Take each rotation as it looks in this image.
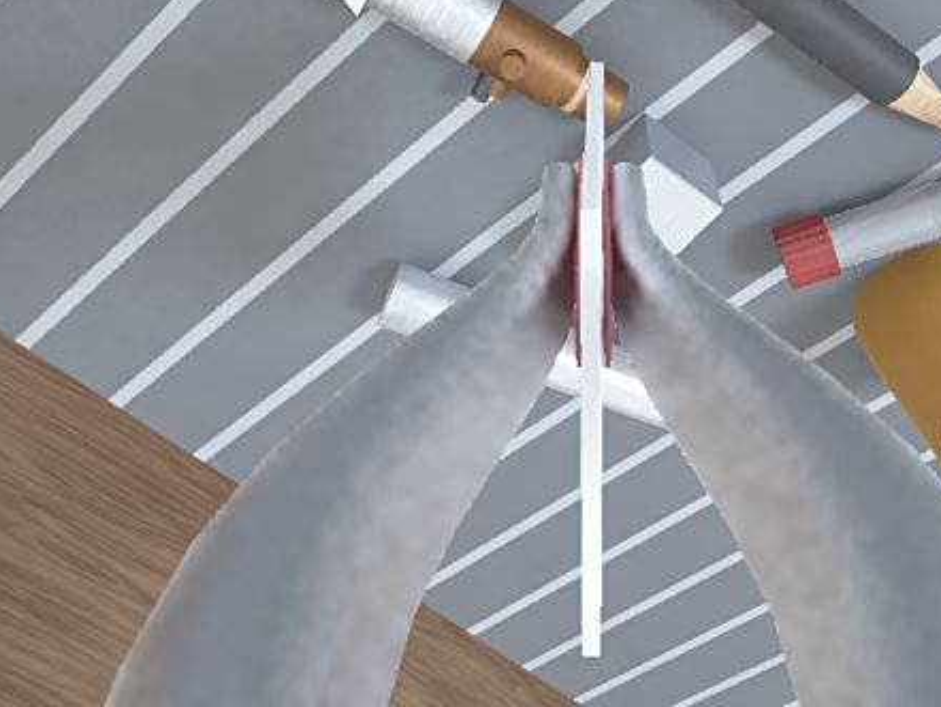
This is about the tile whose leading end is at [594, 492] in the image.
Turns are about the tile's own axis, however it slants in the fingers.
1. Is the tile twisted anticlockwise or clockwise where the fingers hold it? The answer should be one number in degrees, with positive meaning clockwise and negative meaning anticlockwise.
1
